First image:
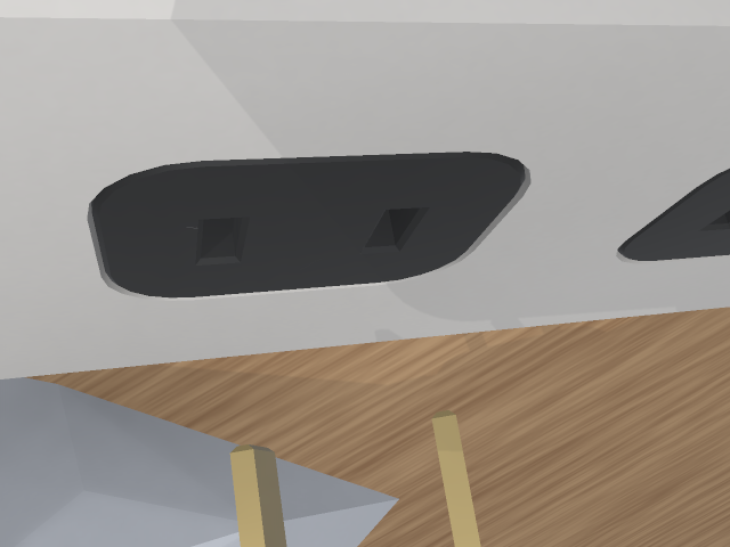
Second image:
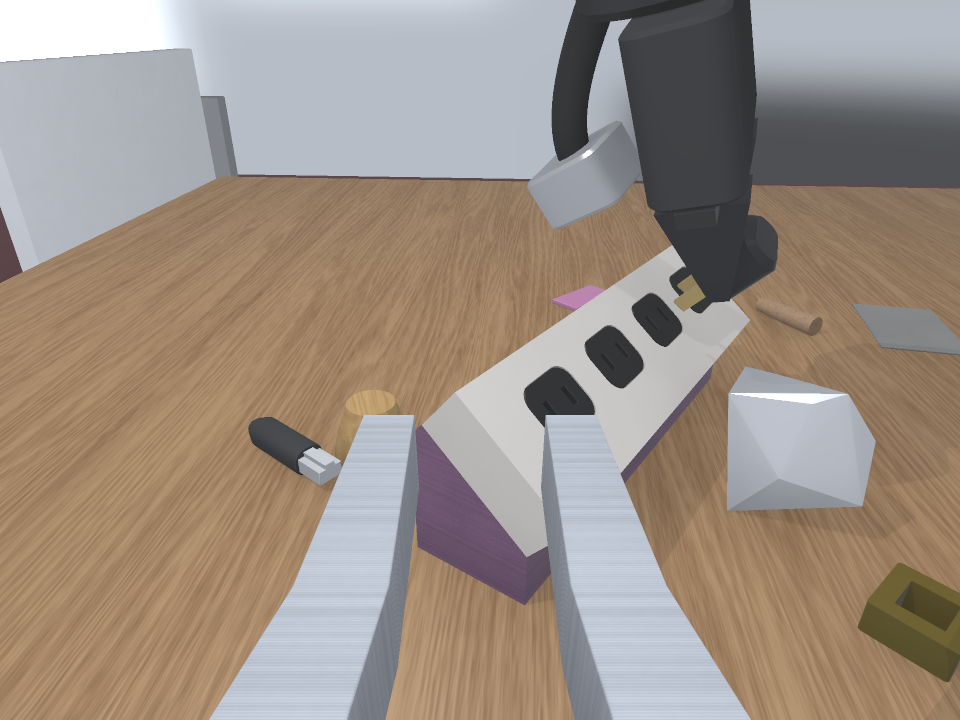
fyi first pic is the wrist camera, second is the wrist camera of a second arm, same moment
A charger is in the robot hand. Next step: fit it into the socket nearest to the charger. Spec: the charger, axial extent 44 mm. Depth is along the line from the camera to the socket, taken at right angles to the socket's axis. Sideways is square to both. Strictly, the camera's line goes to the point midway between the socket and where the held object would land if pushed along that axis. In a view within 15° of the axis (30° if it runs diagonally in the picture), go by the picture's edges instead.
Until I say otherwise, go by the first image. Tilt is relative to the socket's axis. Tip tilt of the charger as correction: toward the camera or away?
As correction, the tip should be tilted 3.8° away from the camera.

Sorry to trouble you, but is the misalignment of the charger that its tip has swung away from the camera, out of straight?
No

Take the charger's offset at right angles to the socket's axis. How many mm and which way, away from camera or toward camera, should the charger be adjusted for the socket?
1.0 mm away from the camera.

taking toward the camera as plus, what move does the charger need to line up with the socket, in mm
-1.0 mm
